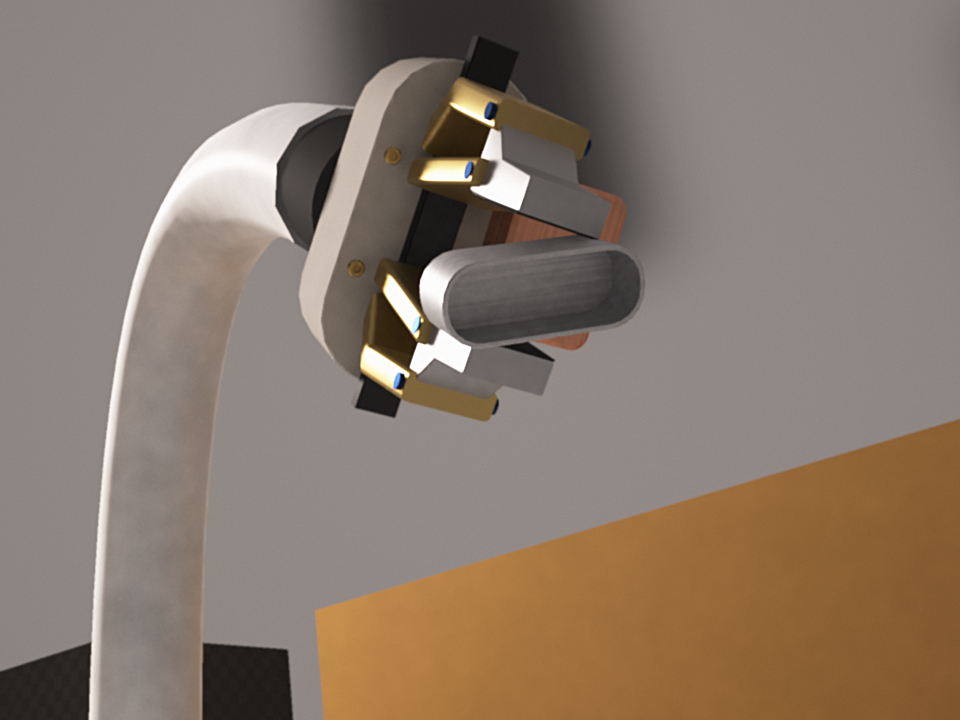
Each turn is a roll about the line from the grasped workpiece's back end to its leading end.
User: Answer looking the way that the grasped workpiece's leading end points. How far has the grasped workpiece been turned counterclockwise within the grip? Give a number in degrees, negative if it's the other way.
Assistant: -24
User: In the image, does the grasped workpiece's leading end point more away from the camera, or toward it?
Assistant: Toward
